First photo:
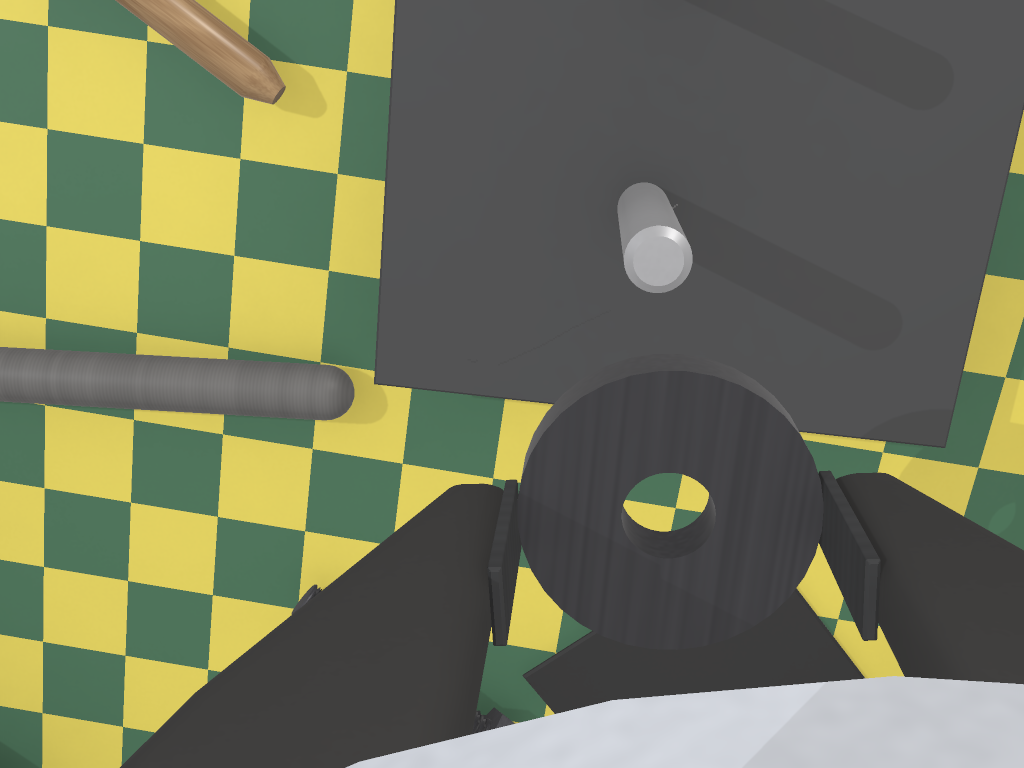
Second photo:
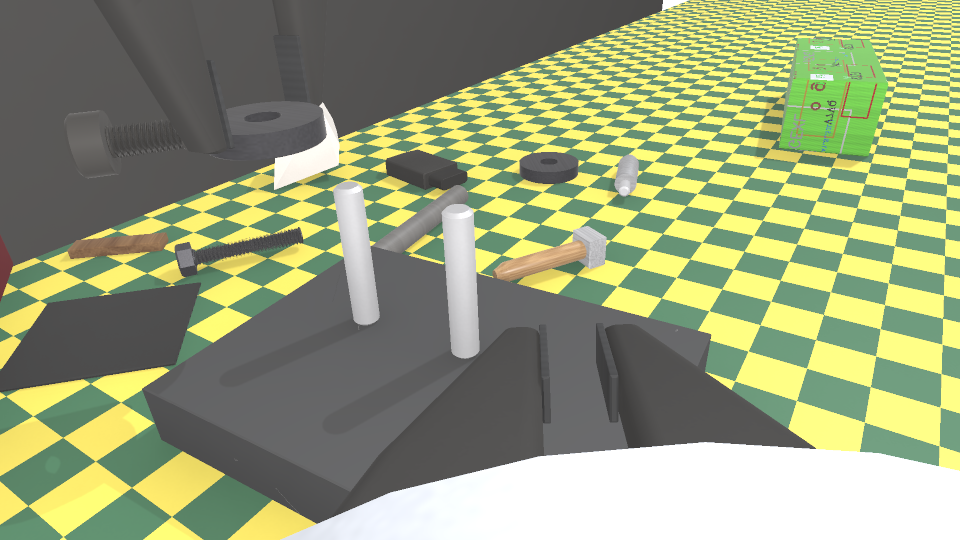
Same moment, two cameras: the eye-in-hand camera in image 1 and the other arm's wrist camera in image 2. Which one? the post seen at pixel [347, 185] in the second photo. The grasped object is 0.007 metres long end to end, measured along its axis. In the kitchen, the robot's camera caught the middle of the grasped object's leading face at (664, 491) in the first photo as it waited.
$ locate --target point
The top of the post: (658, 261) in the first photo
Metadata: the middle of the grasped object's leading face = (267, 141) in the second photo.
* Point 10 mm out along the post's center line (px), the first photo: (663, 278)
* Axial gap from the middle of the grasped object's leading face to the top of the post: 10.6 mm
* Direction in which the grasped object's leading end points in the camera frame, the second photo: [0.04, 0.87, 0.49]
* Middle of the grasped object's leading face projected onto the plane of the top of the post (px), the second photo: (274, 176)
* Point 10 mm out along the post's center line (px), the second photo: (342, 151)
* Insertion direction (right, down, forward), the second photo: [0.03, 0.87, 0.49]
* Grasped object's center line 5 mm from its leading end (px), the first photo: (667, 508)
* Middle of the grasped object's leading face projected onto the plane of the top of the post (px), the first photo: (659, 457)
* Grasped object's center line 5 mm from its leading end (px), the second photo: (264, 123)

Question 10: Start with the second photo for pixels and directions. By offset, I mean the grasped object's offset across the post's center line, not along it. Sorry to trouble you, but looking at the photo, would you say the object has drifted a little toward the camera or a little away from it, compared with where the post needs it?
away

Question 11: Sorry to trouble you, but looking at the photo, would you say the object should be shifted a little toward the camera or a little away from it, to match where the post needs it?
toward

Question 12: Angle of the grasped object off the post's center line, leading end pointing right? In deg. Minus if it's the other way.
0

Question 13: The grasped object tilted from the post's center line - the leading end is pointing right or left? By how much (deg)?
0°

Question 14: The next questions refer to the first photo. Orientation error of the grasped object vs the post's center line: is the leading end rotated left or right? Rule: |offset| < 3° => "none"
none
